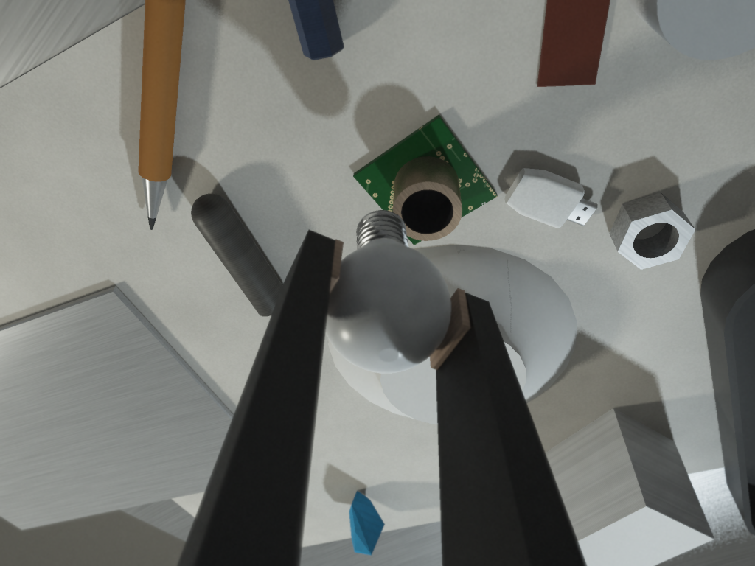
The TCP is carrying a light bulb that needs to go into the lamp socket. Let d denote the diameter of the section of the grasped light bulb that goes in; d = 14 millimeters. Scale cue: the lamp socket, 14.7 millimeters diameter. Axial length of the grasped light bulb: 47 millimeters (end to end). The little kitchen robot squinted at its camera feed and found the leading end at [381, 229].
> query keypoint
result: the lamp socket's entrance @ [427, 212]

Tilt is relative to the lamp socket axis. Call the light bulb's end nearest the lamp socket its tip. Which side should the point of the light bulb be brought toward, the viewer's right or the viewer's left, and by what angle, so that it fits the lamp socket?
The viewer's right, 5°

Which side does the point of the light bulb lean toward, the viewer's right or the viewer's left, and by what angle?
The viewer's left, 5°

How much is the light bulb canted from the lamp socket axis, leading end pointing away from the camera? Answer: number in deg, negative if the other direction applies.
-1

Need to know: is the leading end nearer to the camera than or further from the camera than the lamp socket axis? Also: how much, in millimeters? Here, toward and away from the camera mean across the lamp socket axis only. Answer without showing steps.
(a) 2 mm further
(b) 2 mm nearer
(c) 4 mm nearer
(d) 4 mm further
a

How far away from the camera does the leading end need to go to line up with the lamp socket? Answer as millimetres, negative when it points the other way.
-2

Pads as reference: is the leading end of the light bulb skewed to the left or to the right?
left

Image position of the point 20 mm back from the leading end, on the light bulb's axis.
[384, 275]

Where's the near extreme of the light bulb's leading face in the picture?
[381, 209]

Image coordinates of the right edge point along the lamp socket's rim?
[453, 213]

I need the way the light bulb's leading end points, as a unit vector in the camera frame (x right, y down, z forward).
[-0.03, -0.64, 0.77]

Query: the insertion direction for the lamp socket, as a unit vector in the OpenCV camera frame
[0.05, -0.63, 0.78]

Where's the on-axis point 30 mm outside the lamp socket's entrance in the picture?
[429, 278]

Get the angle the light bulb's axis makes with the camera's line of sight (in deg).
35

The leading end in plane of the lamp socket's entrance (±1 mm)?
no

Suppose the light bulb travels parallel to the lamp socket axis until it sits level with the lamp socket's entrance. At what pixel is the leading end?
[382, 216]
